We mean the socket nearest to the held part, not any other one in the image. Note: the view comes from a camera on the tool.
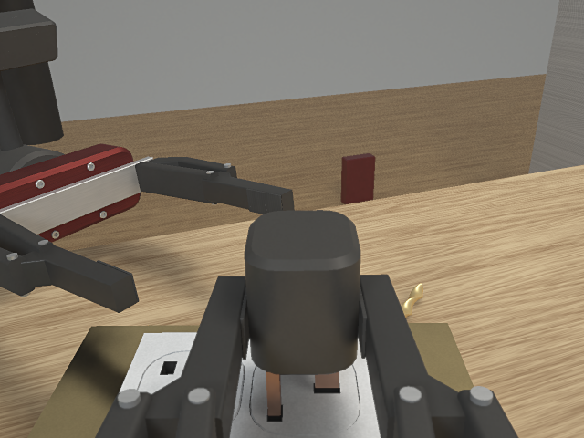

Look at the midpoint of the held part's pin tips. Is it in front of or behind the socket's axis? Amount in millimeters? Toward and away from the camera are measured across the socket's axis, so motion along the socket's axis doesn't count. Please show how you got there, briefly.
Tip at [304, 385], socket at [304, 388]
Gap along the axis ≈ 1.4 mm
Pushed straight in, it lands at [304, 388]
Its miss has a component of 0.3 px away from the viewer
Scale that way ≈ 2.07 px/mm
Offset = 0.3 / 2.07 = 0.1 mm
Answer: Behind, 0.1 mm

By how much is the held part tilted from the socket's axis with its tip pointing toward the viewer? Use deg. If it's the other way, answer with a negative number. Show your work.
Tip at [304, 385]
50 mm back along its center line: [302, 253]
If it were straight, that would be at [303, 253]
The difference has a component of 0.0 px away from the viewer
At about 1.61 px/mm, that's 0.0 / 1.61 = 0.0 mm
Its back end leans asin(0.0 / 50) = 0° that way
Answer: 0

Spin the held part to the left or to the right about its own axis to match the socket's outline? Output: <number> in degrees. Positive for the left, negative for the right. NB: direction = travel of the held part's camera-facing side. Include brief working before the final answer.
Across its tip, its midline runs from [270, 385] to [338, 384]
Matched to the socket, that would run from [270, 385] to [338, 384]
So it's rolled about 0°
Answer: 0

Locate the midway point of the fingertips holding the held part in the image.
[303, 294]

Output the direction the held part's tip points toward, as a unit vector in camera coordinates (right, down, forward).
[0.02, 0.90, 0.43]

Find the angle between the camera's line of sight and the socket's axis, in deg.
48 deg

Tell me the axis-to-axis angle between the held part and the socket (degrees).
0 deg
